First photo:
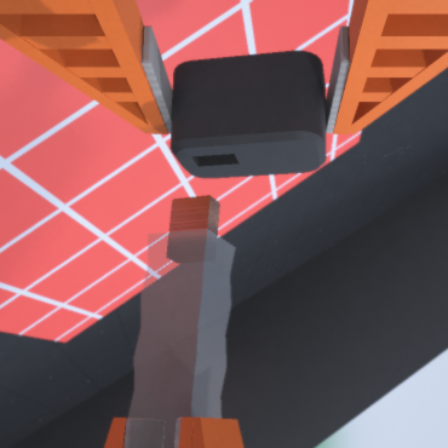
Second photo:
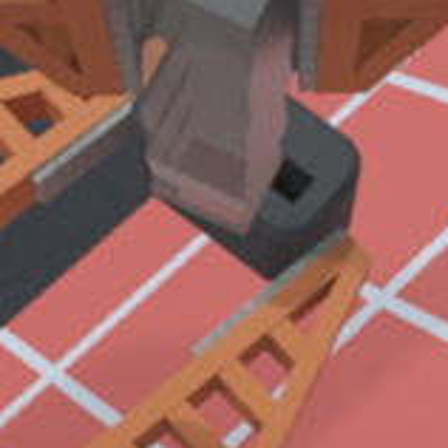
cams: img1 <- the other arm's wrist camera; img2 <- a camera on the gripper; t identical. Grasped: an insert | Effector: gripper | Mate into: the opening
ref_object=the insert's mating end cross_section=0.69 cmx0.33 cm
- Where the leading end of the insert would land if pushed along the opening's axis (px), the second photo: (219, 240)

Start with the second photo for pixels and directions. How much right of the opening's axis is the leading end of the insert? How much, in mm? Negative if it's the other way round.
-6.9

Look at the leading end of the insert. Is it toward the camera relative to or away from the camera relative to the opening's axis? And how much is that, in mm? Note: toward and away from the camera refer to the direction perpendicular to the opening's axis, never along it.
8.5 mm toward

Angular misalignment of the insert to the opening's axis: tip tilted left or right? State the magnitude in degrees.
1° left
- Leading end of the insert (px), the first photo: (196, 200)
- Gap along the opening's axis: 11.7 mm

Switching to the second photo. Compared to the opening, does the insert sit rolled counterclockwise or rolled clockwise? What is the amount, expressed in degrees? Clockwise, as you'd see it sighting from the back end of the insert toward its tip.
13° counterclockwise

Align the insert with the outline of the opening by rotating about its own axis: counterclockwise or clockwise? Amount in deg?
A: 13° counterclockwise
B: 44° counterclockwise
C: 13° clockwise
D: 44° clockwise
C
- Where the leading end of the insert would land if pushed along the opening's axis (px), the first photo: (198, 132)
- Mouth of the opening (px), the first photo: (215, 160)
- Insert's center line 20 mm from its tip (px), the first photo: (184, 325)
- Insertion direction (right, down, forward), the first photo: [0.01, -0.98, 0.19]
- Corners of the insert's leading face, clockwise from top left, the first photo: (172, 198), (210, 194), (220, 202), (183, 206)
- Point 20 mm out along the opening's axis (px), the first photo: (213, 267)
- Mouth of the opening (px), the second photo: (278, 172)
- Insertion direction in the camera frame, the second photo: [-0.01, 0.25, 0.97]

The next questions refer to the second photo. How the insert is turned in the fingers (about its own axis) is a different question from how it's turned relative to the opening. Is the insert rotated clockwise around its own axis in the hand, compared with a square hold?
Yes

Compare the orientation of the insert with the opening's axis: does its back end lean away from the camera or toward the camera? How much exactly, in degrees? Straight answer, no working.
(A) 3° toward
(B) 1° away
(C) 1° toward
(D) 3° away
A
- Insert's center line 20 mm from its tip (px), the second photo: (216, 121)
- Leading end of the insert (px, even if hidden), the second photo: (216, 199)
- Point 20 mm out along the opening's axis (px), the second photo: (282, 89)
